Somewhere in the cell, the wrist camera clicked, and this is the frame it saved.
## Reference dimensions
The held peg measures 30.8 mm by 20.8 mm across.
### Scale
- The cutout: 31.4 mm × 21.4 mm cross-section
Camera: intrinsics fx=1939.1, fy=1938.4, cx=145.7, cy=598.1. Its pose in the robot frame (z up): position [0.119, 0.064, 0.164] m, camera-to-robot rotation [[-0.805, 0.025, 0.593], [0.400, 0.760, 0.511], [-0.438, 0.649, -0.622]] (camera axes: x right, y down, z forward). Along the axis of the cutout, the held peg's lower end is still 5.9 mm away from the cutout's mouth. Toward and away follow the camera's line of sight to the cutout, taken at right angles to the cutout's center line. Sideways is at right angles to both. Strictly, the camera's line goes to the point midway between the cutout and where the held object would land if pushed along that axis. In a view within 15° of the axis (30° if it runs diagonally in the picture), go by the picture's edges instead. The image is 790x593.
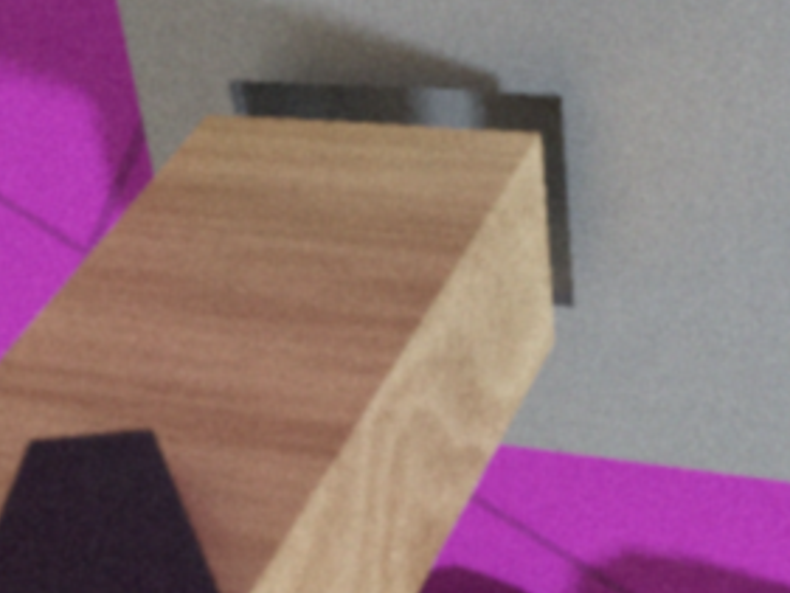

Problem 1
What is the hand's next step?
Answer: It's lined up and straight, so push it straight in.
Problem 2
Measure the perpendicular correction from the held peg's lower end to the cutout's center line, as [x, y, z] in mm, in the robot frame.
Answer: [0.3, -0.1, 0.0]
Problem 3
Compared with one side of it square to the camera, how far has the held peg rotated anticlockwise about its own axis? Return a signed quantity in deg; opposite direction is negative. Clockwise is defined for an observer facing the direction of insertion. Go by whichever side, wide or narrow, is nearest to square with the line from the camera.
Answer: 36
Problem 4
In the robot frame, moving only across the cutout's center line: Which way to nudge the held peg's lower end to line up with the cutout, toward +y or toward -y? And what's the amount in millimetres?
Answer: -y, 0.1 mm
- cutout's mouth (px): (401, 193)
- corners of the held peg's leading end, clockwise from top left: (207, 115), (539, 133), (554, 341), (244, 309)
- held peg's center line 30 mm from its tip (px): (243, 427)
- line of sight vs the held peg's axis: 39 deg
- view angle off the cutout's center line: 38 deg
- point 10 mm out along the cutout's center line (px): (360, 252)
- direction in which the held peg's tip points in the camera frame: [0.44, -0.65, 0.62]
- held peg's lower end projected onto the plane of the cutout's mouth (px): (403, 193)
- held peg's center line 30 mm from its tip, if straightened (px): (244, 427)
